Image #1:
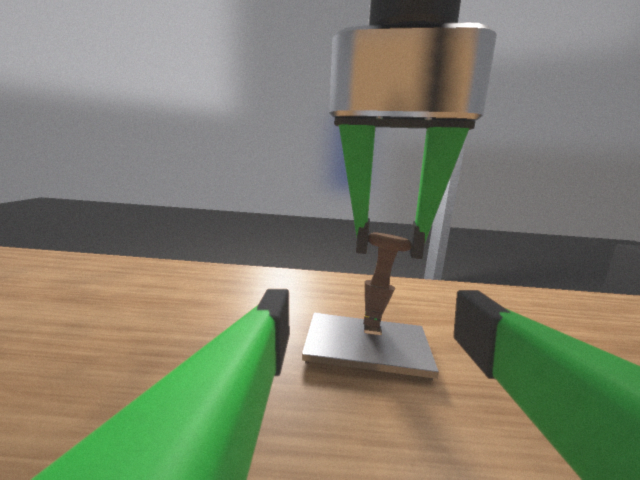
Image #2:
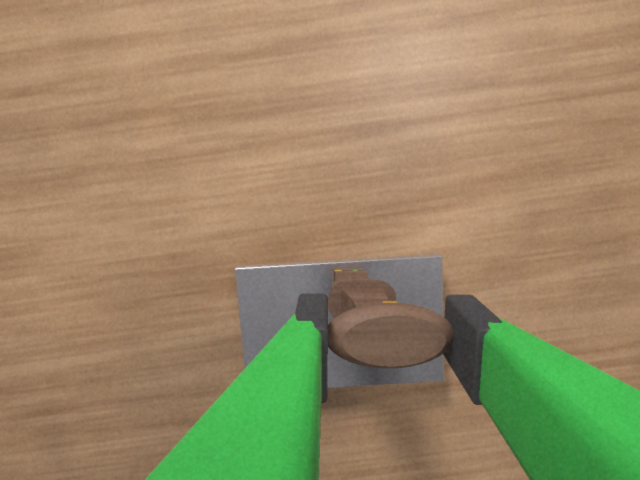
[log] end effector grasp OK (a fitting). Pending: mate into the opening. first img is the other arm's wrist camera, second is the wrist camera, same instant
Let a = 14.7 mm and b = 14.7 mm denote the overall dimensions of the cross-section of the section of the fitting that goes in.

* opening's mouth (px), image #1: [372, 329]
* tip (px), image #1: [371, 323]
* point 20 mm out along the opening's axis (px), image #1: [375, 309]
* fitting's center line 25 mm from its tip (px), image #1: [377, 297]
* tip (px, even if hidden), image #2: [346, 282]
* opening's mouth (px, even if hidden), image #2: [349, 296]
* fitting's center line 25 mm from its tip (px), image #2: [356, 294]
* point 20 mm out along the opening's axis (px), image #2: [353, 309]
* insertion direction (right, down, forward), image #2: [-0.01, -0.15, 0.99]
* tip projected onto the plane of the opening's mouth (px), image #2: [346, 281]
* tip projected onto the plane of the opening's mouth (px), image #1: [371, 324]
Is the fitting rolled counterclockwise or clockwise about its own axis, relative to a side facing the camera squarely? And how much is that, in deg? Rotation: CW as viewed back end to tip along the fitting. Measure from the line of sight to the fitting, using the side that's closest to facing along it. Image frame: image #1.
Hard to tell from this view: somewhere between 16.0° clockwise and 13.0° counterclockwise. A closer look or another angle would help.
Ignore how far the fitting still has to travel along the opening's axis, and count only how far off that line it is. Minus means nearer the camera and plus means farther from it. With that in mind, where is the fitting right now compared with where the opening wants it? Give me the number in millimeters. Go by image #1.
+7.4 mm
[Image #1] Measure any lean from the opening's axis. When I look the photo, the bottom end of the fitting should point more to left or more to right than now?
right
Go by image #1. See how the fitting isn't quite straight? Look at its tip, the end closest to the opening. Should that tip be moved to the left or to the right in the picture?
Right
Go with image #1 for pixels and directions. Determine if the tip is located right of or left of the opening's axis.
left
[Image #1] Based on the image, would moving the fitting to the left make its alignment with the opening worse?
Yes
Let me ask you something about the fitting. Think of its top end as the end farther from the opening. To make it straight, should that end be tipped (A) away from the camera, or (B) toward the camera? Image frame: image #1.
B
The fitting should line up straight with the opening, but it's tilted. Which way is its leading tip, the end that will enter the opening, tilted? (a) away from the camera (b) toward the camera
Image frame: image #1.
b
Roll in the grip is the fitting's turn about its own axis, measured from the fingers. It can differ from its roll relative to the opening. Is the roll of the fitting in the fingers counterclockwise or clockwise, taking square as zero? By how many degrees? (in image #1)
0.9° clockwise
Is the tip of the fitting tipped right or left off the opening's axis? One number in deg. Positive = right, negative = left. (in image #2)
-6.1
